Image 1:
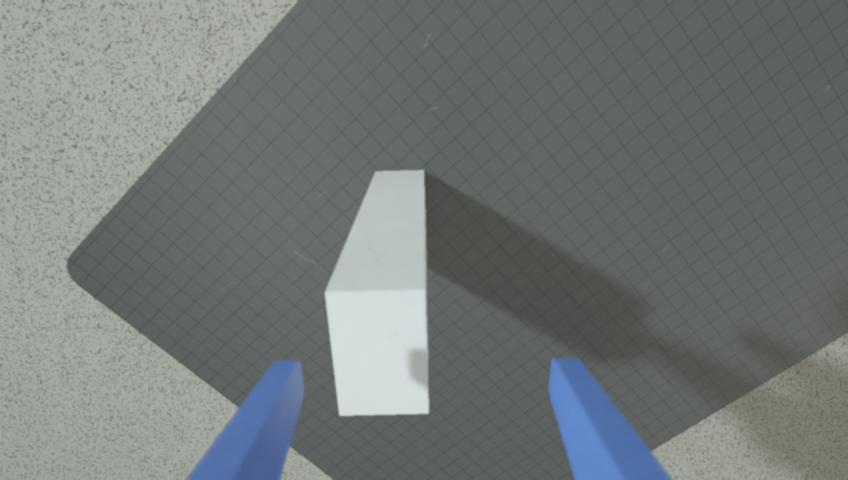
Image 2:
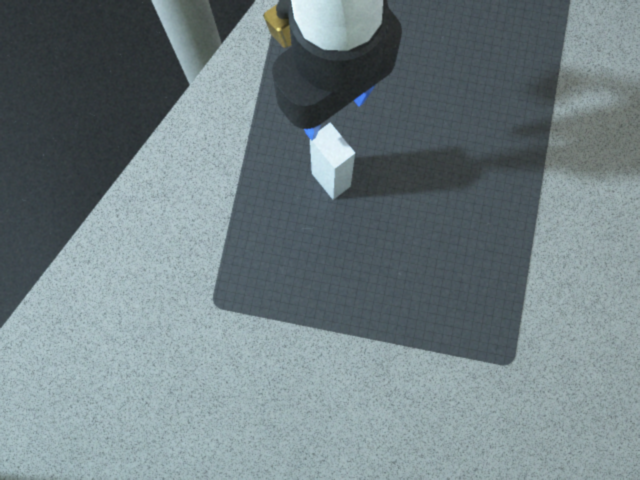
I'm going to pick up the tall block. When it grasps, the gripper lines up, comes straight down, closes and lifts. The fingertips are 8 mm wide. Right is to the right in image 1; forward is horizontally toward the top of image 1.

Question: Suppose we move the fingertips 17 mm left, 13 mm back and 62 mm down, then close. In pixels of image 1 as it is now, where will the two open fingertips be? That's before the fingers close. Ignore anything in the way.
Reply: [301, 288] and [448, 286]

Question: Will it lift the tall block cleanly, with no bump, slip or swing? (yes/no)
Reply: yes

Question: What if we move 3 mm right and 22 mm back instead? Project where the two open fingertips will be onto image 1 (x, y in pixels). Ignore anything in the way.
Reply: [324, 459] and [552, 458]

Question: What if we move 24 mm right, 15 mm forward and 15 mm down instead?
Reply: [421, 275] and [649, 273]

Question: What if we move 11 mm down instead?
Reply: [313, 344] and [535, 342]

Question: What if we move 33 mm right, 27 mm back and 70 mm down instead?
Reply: [450, 314] and [586, 313]
